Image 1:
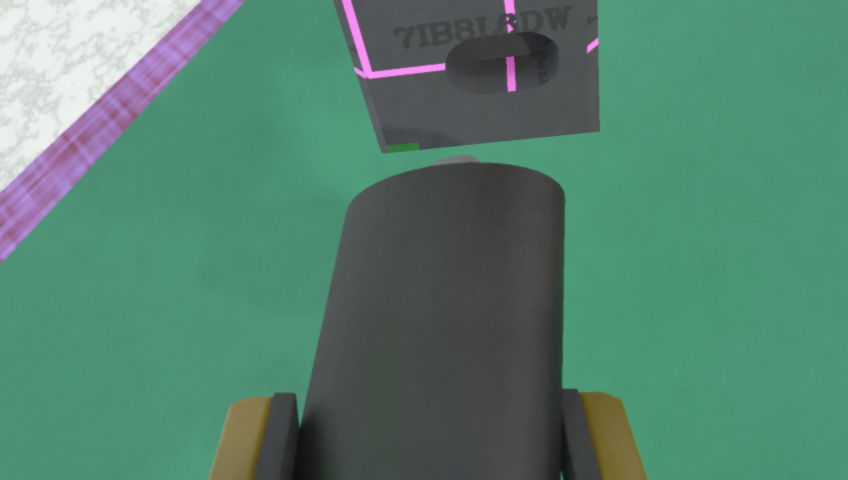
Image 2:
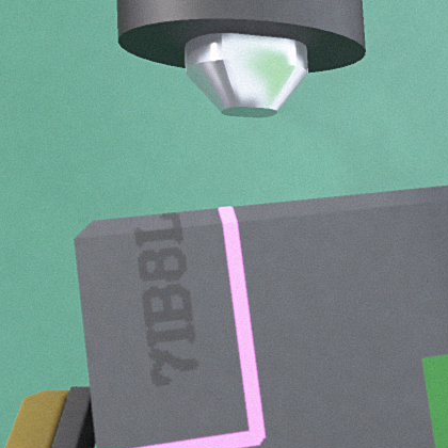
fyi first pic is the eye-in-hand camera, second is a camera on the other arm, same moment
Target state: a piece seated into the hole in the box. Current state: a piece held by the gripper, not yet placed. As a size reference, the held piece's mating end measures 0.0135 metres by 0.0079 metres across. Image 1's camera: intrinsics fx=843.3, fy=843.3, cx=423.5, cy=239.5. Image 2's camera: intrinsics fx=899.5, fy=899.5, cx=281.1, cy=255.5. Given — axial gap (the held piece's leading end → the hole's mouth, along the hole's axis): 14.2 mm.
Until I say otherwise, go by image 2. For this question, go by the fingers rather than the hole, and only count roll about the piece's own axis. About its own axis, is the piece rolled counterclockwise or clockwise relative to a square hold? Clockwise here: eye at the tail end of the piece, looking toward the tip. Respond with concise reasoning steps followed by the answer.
Across its tip, its midline runs from (222, 110) to (276, 114)
Square in the fingers, that would run from (221, 113) to (278, 111)
So it's rolled about 21° counterclockwise
=> Counterclockwise
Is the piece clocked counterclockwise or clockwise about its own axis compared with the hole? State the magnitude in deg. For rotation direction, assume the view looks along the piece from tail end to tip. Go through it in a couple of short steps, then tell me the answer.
Across its tip, its midline runs from (222, 110) to (276, 114)
Matched to the hole, that would run from (221, 112) to (277, 112)
So it's rolled about 11° counterclockwise
=> 11° counterclockwise
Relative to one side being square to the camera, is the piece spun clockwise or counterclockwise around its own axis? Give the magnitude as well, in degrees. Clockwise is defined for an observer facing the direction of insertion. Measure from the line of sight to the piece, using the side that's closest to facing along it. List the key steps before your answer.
Across its tip, its midline runs from (222, 110) to (276, 114)
Square to the camera, that would run from (221, 113) to (278, 111)
So it's rolled about 21° counterclockwise
=> 21° counterclockwise
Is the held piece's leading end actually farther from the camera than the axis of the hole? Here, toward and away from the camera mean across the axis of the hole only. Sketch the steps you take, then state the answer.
Image 2: tip at (249, 112), hole at (209, 244)
Image 1: tip at (456, 166), hole at (502, 64)
Let g be the gap along the axis, d the offset away from image 2's camera, and s the offset to the right in image 2
s ≈ 5.9 mm
In image 2 it looks 13.5 mm out along the axis: 0.99 g - 0.14 d = 13.5
In image 1 it looks 12.2 mm out along the axis: 0.66 g + 0.75 d - 0.06 s = 12.2
Solving: g = 14.2 mm, d = 4.2 mm
=> Yes
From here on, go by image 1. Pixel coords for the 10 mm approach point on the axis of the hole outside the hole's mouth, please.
(504, 117)
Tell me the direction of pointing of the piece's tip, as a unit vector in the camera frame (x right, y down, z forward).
[0.11, -0.80, 0.60]
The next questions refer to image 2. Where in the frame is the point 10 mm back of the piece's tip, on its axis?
(245, 22)
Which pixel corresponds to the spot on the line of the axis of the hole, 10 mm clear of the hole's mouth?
(196, 147)
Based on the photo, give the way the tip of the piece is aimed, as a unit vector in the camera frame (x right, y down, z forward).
[0.05, 0.99, -0.13]
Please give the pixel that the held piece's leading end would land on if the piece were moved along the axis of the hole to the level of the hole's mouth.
(267, 242)
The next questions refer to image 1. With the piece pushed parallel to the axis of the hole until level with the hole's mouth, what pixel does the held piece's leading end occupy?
(457, 88)
